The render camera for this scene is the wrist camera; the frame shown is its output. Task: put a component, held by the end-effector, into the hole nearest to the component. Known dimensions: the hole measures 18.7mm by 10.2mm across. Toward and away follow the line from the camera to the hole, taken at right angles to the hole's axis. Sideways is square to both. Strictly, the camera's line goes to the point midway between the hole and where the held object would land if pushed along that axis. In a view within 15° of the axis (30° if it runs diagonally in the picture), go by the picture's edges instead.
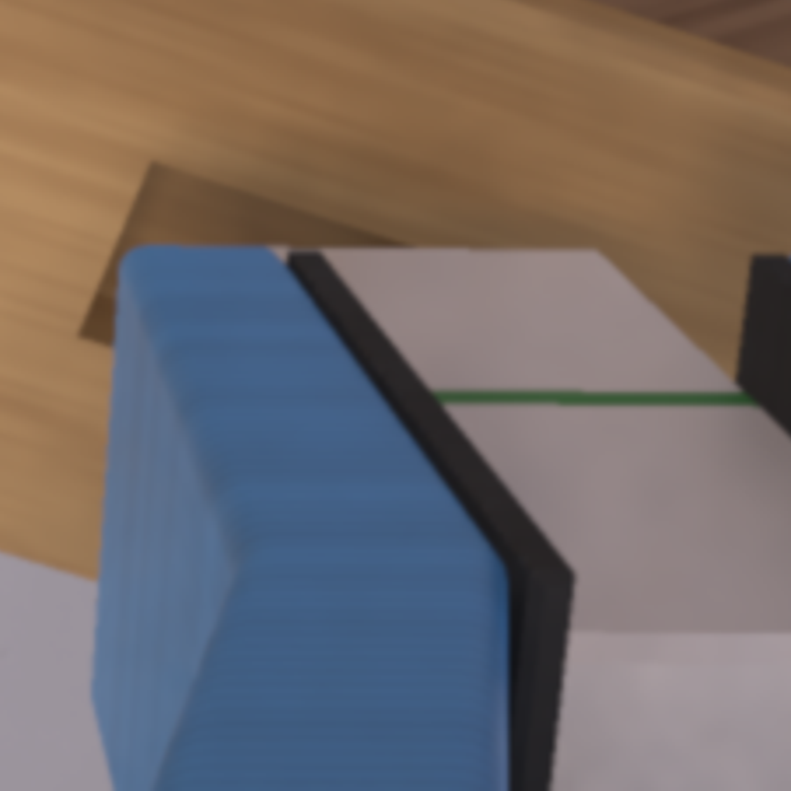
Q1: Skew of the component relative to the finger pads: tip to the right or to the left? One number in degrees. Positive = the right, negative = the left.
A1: 0
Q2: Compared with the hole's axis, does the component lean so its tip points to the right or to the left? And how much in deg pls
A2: 1° right
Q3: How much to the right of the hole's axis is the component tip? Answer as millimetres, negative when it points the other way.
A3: 3.7
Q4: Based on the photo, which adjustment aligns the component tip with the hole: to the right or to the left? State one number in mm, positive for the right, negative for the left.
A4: -3.7
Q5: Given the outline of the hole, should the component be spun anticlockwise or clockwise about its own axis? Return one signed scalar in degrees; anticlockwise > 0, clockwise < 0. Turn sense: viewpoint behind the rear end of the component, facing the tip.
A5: -18
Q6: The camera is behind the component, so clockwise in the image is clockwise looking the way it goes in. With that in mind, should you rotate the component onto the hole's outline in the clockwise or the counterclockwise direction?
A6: Rotate it in the clockwise direction.
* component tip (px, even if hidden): (396, 330)
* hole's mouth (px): (282, 304)
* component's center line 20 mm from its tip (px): (581, 568)
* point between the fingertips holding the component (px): (508, 488)
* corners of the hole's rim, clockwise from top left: (151, 160), (489, 271), (410, 443), (76, 336)
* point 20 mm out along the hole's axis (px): (433, 515)
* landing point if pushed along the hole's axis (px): (346, 267)
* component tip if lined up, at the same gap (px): (329, 369)
